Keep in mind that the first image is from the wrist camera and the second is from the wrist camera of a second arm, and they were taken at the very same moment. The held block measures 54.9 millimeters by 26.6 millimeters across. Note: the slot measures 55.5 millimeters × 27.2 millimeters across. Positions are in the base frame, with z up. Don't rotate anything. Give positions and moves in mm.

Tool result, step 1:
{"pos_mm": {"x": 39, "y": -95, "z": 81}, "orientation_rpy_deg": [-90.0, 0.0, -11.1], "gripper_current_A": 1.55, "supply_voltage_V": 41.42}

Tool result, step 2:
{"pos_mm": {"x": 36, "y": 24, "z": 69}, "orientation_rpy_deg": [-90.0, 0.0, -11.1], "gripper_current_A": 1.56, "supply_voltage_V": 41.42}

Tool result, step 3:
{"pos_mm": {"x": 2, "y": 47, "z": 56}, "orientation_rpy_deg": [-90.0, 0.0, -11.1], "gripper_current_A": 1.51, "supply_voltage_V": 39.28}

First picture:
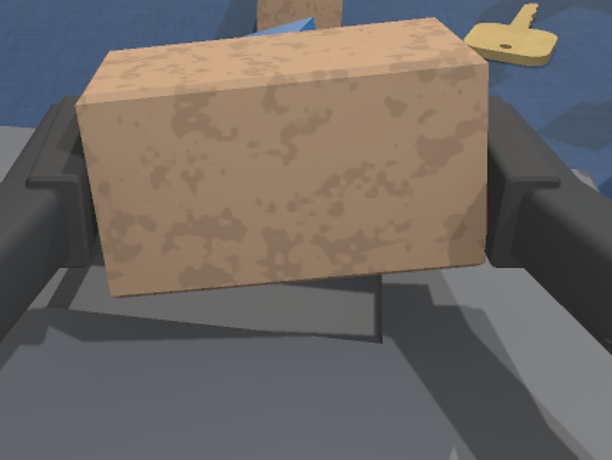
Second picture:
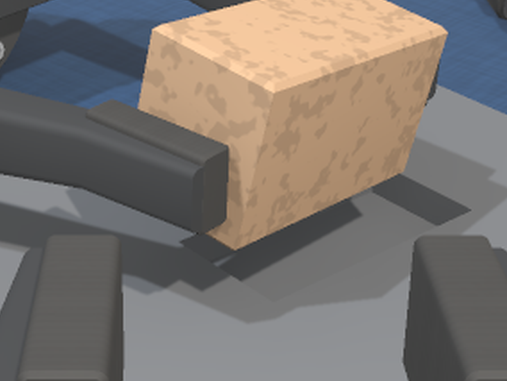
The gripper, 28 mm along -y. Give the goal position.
{"x": 2, "y": 19, "z": 56}
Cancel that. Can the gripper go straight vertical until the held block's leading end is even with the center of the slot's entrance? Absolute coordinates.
{"x": 2, "y": 47, "z": 44}
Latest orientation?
[-90.0, 0.0, -11.1]
